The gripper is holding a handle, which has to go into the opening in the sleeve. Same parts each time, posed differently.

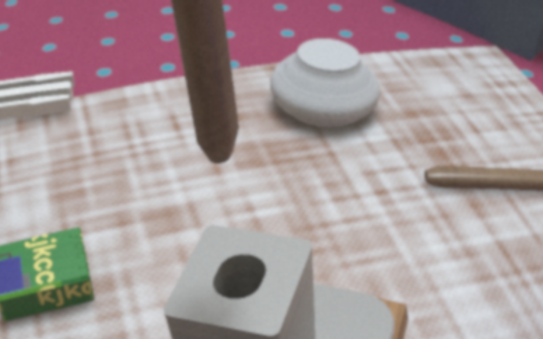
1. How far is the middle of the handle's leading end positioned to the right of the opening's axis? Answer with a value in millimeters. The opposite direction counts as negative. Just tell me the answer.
0
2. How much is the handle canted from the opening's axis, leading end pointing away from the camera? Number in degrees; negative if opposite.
0
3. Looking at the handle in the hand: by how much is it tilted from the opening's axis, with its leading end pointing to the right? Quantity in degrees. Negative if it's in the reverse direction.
0
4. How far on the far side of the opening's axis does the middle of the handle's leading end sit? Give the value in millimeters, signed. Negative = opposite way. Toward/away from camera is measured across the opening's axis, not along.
0

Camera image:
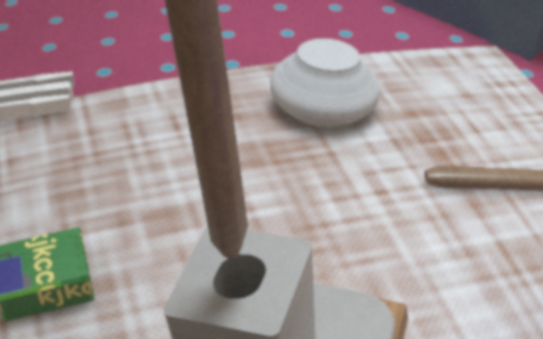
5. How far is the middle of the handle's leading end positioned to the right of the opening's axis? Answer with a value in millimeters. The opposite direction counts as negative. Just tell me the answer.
-1
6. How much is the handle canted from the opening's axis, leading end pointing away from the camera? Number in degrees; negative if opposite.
0
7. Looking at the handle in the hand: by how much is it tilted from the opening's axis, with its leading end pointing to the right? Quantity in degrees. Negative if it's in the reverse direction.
0
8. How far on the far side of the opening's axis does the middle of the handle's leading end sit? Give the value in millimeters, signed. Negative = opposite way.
-1

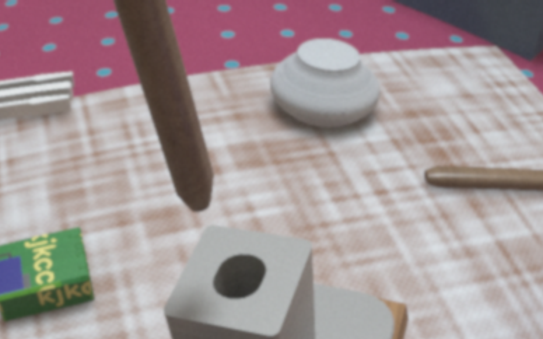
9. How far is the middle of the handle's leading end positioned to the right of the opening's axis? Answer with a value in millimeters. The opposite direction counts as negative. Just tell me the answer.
-4
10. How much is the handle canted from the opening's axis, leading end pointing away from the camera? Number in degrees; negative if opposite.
-2
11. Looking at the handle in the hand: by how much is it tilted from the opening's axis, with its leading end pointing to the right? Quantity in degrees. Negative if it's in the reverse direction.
5
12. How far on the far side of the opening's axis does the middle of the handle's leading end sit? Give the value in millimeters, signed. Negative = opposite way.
-1

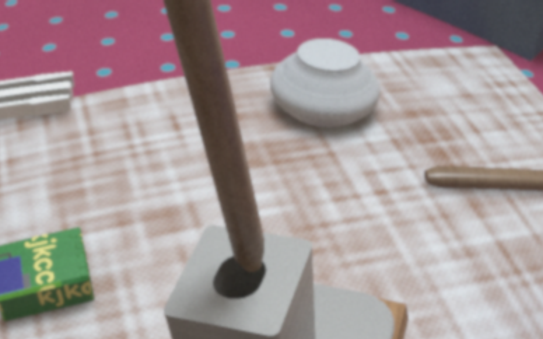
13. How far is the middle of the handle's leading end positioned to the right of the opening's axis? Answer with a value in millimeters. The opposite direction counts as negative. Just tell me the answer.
3
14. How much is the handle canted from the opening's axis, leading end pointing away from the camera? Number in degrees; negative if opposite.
2
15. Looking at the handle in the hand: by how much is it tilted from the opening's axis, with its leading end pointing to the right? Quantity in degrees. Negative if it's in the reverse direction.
4
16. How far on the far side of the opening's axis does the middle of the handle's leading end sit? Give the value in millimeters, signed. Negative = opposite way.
3

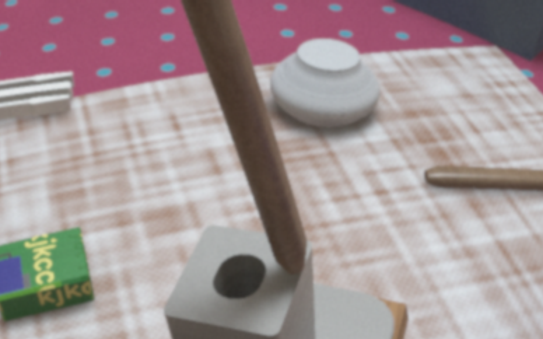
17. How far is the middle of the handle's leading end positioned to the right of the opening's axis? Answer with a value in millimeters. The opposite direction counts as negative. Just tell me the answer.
10
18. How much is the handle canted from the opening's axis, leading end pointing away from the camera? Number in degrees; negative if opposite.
-4
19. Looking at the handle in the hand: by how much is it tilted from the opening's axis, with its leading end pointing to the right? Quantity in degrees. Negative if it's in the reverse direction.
10

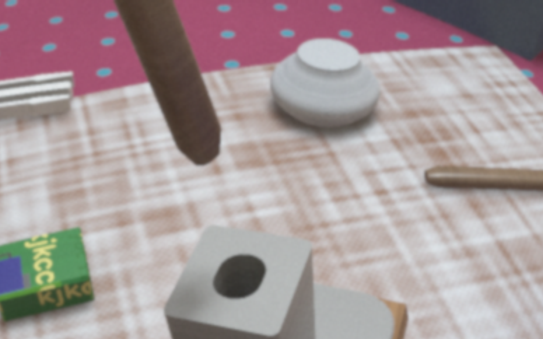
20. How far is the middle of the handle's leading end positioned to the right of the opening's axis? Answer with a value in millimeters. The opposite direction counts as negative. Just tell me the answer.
-2
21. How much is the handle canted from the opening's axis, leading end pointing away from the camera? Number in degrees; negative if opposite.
-5
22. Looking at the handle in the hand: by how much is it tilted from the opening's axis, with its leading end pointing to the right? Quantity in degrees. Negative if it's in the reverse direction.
10
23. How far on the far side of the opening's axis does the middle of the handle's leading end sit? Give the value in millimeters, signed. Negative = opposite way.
4

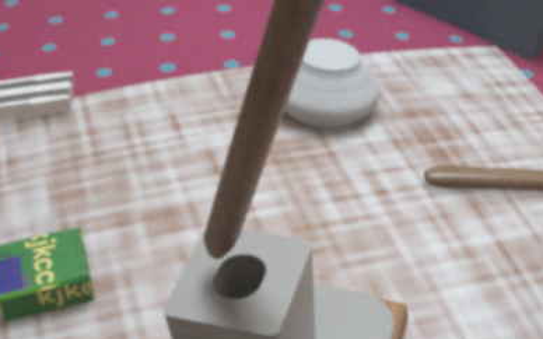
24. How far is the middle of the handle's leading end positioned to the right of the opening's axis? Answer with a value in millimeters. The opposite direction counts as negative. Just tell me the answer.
-3
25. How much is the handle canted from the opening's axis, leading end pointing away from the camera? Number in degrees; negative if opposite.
9
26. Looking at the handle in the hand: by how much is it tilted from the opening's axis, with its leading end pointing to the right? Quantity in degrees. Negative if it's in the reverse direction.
-17
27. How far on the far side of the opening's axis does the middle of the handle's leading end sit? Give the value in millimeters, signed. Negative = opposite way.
2

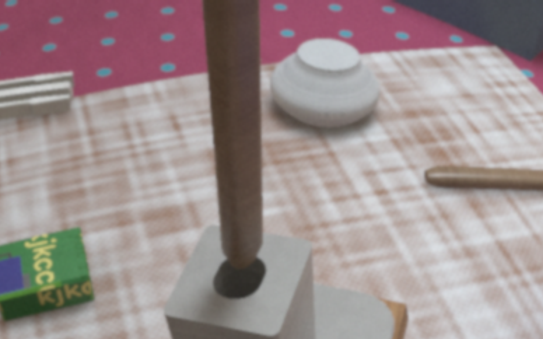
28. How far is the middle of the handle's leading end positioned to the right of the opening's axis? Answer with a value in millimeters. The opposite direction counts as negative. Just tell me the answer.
1
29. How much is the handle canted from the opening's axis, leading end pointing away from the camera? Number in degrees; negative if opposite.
4
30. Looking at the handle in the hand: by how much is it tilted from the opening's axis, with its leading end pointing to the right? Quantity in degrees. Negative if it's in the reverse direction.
-4
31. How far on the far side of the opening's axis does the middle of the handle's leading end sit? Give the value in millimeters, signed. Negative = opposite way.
3
